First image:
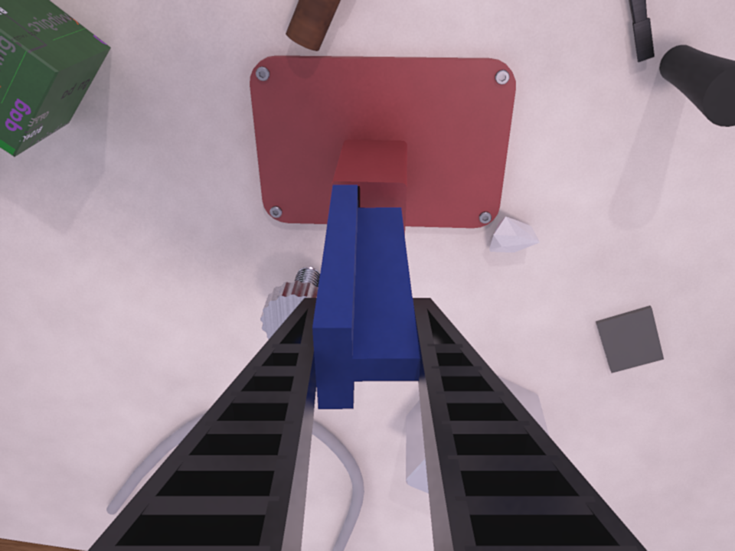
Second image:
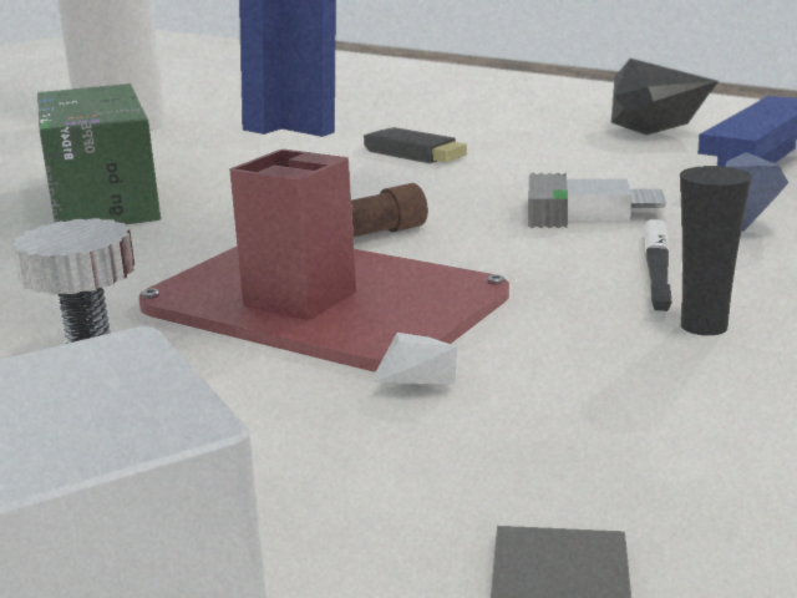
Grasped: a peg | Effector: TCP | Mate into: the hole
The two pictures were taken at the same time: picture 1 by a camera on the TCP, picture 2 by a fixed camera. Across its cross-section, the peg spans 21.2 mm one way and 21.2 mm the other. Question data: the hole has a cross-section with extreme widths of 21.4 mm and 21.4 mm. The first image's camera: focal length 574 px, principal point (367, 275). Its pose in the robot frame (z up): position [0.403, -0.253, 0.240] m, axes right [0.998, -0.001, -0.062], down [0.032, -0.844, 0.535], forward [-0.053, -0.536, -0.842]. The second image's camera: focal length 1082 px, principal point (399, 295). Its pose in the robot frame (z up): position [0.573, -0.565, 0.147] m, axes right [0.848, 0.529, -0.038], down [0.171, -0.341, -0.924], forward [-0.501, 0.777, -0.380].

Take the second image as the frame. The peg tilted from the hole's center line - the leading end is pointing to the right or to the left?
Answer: left
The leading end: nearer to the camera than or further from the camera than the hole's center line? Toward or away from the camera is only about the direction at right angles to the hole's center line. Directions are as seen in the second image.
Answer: further
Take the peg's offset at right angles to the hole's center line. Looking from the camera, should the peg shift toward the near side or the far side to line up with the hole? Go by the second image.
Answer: Near side
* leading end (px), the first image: (367, 216)
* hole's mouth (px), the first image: (368, 216)
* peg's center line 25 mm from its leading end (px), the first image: (367, 254)
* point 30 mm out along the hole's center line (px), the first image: (362, 262)
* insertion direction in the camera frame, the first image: [0.06, -0.54, 0.84]
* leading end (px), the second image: (296, 128)
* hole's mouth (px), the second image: (289, 163)
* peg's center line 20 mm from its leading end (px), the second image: (296, 55)
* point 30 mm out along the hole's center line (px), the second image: (281, 53)
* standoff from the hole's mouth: 9 mm
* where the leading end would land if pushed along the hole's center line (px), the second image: (299, 159)
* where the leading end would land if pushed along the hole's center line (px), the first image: (369, 204)
